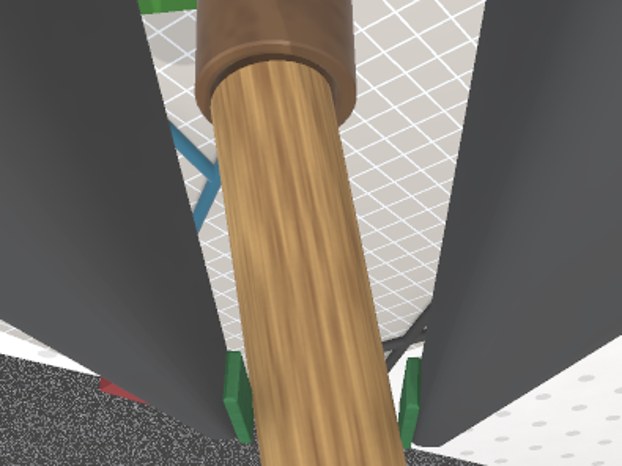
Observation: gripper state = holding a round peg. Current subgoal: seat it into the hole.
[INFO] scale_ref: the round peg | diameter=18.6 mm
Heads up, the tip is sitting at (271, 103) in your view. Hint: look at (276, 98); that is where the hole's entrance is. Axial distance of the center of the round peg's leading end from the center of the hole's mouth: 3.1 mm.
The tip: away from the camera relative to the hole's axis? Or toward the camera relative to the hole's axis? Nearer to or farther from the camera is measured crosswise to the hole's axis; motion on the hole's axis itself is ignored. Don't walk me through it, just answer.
Toward
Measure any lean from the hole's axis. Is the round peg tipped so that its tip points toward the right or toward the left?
Its tip points toward the left.
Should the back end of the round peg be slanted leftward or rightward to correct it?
It should be slanted leftward.
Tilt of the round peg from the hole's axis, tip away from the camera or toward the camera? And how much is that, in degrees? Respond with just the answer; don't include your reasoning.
0.9° away
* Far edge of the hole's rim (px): (276, 136)
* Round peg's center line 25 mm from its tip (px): (295, 241)
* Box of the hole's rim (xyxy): [215, 57, 337, 136]
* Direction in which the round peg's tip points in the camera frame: [-0.18, -0.90, 0.39]
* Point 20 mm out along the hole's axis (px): (278, 207)
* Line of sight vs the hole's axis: 51.2°
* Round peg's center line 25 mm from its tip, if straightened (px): (273, 244)
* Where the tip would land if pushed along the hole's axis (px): (271, 86)
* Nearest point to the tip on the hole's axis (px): (276, 115)
